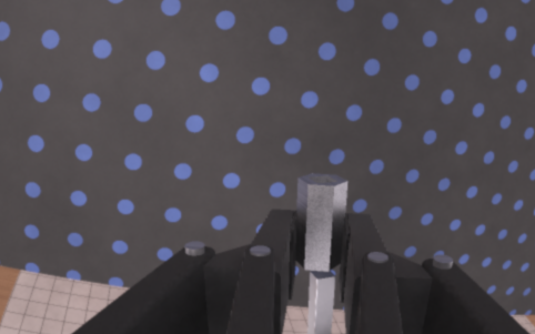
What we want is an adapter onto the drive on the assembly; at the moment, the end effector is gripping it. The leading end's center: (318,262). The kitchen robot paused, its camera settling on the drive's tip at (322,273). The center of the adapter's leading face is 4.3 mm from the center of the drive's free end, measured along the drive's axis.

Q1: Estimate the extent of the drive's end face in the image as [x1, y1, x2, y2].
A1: [309, 267, 335, 279]
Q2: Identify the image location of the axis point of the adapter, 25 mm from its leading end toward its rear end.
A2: (322,184)
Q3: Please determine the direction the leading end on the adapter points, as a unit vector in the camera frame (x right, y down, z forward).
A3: [-0.05, 0.95, 0.32]
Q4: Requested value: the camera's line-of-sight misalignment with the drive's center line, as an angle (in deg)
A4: 62°
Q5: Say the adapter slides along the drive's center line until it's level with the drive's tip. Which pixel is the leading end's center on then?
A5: (317,274)
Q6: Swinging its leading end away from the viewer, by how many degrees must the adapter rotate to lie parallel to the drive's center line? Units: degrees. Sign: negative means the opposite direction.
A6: 1
